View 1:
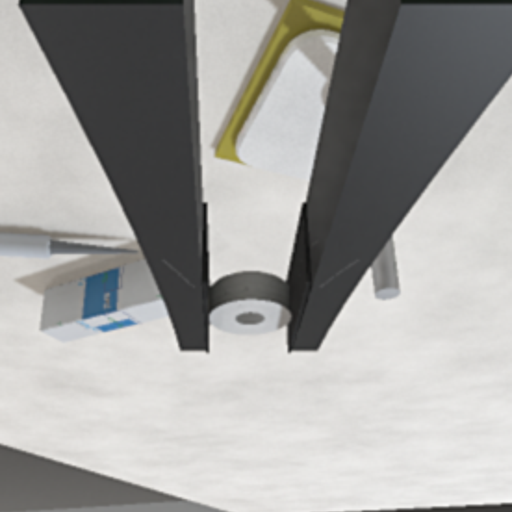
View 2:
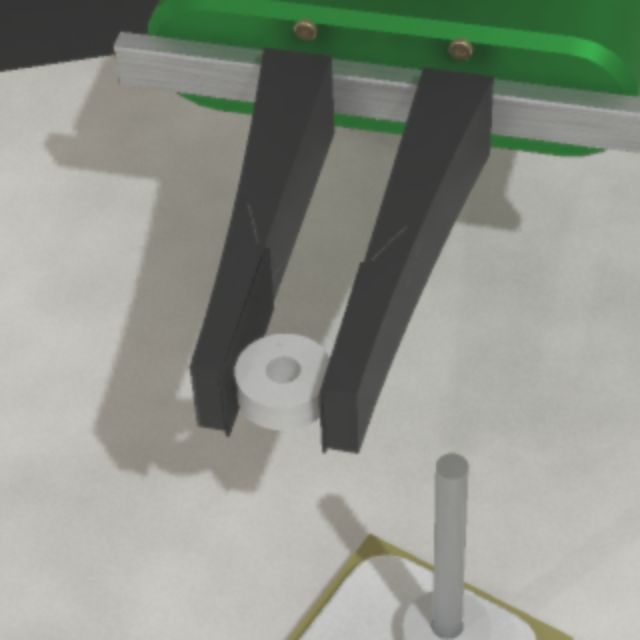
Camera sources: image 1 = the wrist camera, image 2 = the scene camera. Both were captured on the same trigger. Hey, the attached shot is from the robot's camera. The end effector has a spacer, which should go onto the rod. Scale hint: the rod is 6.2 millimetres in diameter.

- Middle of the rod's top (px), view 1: (387, 294)
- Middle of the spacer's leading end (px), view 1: (249, 290)
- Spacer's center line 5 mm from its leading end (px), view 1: (249, 309)
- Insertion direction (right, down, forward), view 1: [0.00, -0.92, 0.38]
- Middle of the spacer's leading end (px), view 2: (285, 394)
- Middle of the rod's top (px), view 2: (452, 466)
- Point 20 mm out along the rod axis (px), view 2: (454, 397)
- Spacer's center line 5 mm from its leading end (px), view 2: (283, 377)
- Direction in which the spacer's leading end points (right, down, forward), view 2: [0.06, 0.65, 0.75]
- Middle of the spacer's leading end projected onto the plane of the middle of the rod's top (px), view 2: (285, 404)
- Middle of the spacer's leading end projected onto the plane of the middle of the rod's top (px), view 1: (249, 278)
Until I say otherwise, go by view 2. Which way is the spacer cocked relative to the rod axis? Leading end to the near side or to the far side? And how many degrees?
0 deg
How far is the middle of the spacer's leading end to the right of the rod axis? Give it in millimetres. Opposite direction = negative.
-31
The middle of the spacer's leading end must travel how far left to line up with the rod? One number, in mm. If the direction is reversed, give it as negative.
-31
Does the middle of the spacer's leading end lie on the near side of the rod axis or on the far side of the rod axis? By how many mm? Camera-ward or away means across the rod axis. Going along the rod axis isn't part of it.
16 mm to the far side
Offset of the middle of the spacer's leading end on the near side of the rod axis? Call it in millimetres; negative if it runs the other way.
-16
